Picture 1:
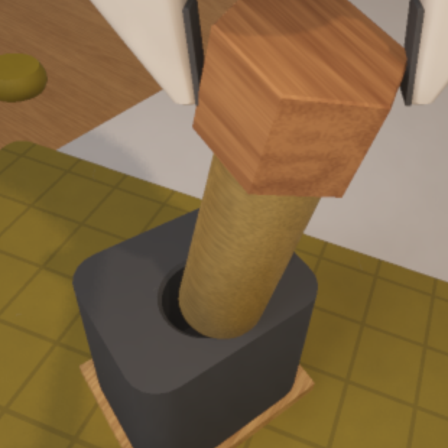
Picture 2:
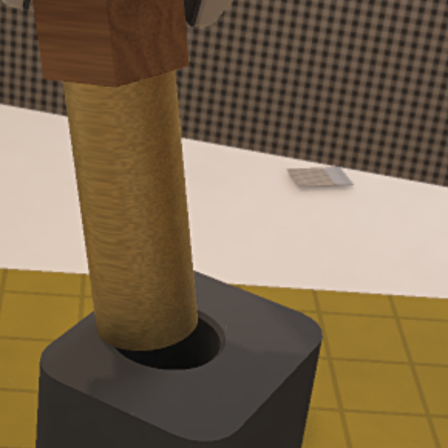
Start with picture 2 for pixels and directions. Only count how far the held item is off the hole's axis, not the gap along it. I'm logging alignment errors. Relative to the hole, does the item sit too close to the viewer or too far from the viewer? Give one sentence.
It sits too far from the viewer.
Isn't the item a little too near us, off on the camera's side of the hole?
No
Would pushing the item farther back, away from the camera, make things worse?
Yes
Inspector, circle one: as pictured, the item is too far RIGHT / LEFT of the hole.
Left
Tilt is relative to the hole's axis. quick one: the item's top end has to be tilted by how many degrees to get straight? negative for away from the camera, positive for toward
+2°
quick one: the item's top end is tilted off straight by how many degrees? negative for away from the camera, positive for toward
-2°
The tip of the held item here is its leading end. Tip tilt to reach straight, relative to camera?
2° away from the camera.
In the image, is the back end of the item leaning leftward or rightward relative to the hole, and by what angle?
Leftward, 11°
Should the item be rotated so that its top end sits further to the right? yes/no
yes
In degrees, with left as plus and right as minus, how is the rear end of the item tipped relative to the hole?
+11°
